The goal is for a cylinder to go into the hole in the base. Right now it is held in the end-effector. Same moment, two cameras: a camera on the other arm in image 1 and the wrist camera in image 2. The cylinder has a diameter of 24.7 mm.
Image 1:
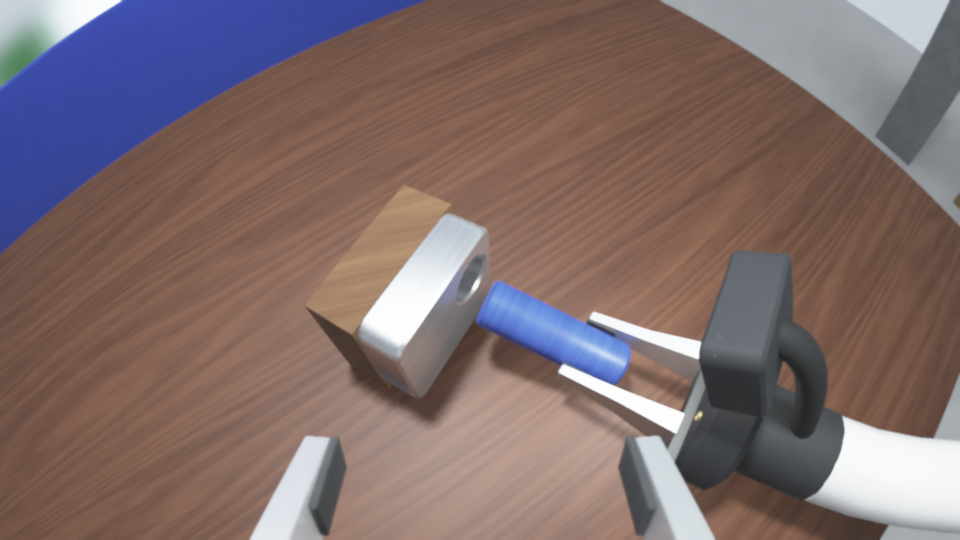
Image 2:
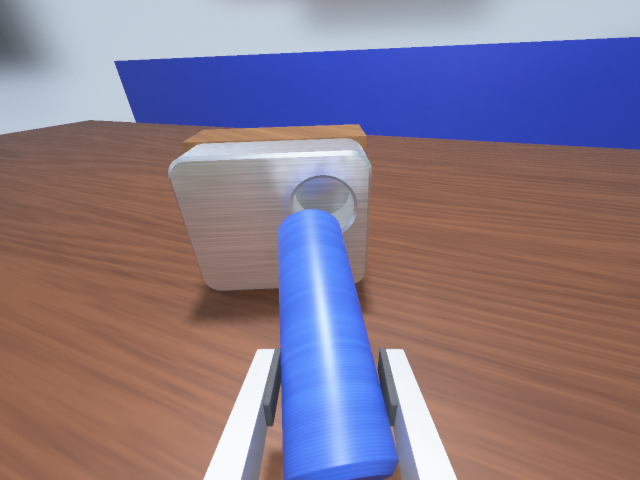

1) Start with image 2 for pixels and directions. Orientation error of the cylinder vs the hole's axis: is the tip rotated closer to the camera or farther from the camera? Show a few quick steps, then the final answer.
If it were straight, the cylinder would be seen about 30° from end-on
It's seen about 43° from end-on
Its tail end leans 43 - 30 = 13° farther from the camera, so its tip points closer to the camera
Answer: closer

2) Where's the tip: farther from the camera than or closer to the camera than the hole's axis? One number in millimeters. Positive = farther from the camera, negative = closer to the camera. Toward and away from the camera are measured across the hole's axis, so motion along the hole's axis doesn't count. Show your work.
Image 2: tip at [309, 230], hole at [323, 208]
Image 1: tip at [485, 301], hole at [471, 279]
Let g be the gap along the axis, d the offset away from image 2's camera, and s the offset to the right in image 2
s ≈ -5.7 mm
In image 2 it looks 8.3 mm out along the axis: 0.43 g + 0.9 d + 0.05 s = 8.3
In image 1 it looks 10.8 mm out along the axis: 0.95 g + 0.27 d + 0.15 s = 10.8
Solving: g = 11.1 mm, d = 4.3 mm
Answer: 4.3
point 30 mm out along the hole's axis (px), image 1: [524, 304]
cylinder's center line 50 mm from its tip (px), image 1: [573, 345]
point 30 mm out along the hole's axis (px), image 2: [325, 247]
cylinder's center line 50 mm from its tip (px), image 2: [326, 355]
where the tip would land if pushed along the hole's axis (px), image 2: [309, 217]
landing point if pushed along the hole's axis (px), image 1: [466, 291]

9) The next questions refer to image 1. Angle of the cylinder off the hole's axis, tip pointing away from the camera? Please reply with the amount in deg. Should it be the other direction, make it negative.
-15

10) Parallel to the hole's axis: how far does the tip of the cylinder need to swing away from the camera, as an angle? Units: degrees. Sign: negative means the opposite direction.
15
